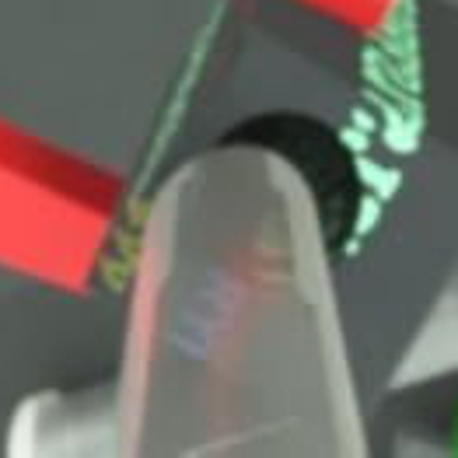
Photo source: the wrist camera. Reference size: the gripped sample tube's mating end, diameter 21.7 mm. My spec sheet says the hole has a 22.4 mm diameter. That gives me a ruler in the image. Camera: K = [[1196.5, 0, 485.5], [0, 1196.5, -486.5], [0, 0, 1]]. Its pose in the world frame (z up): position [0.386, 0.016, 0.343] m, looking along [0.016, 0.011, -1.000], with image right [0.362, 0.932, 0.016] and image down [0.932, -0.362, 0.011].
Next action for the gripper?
Swing the gripped sample tube's back end 6° left and 8° farther from the camera, pivoting on its leading end. Move the gripped sample tube 5 mm right and 4 mm closer to the camera. Then push it straight in.

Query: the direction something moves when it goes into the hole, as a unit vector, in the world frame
[0.06, -0.10, -0.99]

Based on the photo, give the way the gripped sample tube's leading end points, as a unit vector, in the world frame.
[0.11, -0.26, -0.96]

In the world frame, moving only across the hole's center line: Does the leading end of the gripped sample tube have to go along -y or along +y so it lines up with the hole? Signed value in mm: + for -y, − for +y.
-6

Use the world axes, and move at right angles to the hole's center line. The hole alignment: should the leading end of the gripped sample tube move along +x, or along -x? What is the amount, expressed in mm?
0 mm

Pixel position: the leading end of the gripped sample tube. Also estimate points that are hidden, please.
[230, 235]

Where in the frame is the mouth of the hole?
[278, 199]

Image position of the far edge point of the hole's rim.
[260, 287]

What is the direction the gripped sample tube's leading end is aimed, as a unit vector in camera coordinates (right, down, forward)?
[-0.21, 0.19, 0.96]

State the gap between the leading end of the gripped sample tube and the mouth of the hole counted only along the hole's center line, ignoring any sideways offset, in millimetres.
3

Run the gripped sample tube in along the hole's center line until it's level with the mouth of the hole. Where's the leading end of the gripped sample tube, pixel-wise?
[233, 223]

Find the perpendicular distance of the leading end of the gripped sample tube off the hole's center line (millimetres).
6
